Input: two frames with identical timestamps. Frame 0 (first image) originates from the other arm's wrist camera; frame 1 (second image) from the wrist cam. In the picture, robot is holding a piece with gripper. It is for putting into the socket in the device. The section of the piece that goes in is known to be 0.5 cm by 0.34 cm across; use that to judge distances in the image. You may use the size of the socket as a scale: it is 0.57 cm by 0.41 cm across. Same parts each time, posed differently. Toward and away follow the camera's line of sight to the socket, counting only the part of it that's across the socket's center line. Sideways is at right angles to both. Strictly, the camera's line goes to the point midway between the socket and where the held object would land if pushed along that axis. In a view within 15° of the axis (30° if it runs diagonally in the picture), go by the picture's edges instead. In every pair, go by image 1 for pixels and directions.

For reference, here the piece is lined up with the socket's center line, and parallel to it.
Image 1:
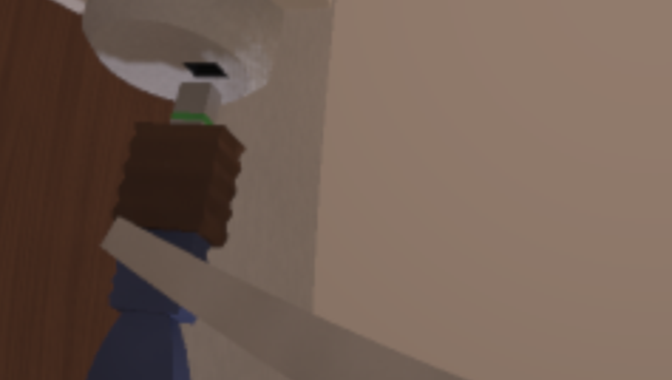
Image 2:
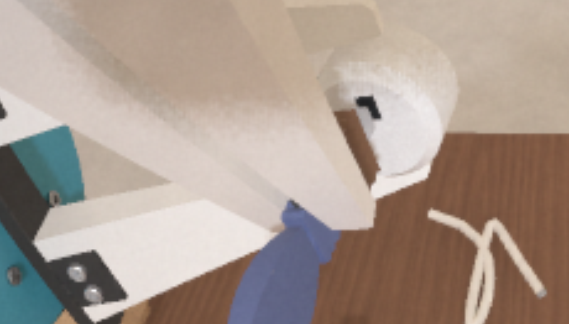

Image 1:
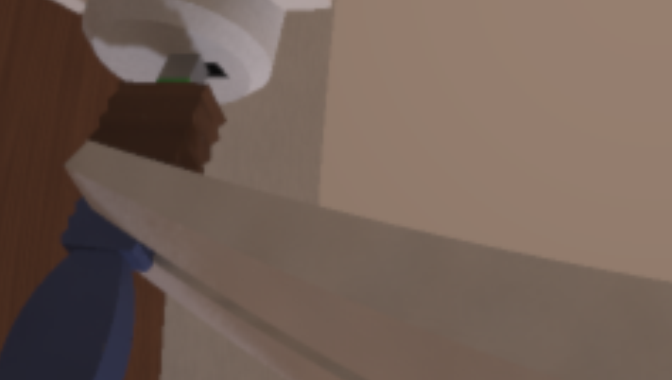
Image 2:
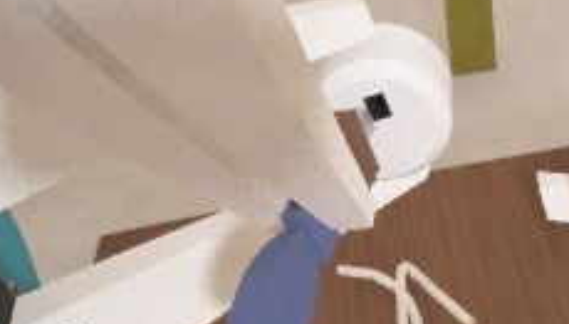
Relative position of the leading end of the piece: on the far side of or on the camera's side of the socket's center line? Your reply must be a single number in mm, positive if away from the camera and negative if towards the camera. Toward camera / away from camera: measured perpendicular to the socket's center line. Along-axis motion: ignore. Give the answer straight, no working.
-2.1
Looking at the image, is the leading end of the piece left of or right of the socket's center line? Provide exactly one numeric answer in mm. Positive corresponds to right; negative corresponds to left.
-2.5
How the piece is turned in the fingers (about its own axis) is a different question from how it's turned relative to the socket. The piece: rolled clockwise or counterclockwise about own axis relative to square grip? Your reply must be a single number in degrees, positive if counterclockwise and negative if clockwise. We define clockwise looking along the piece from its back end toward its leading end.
0
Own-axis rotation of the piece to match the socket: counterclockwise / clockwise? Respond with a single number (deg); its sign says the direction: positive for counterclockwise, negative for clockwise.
1
